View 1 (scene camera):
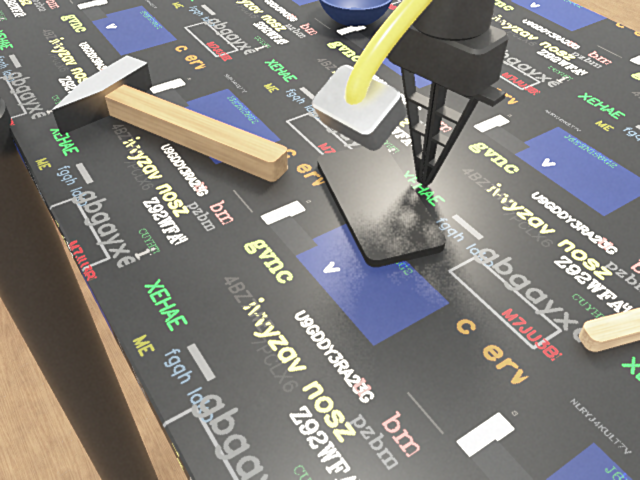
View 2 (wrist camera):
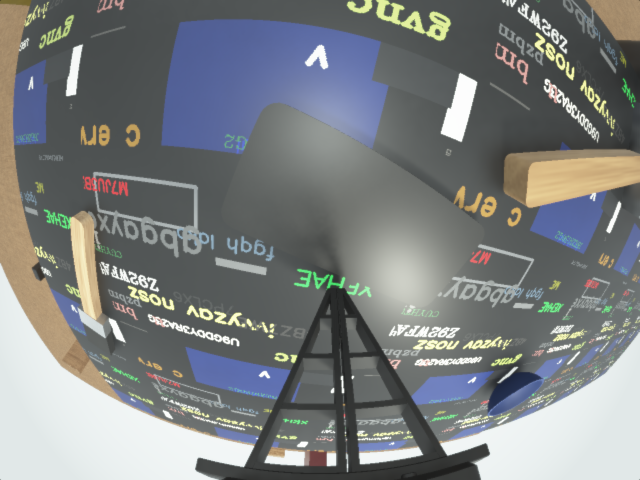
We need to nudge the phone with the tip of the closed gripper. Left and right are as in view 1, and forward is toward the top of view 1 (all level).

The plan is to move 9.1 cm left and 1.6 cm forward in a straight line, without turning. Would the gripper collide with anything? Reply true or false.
true
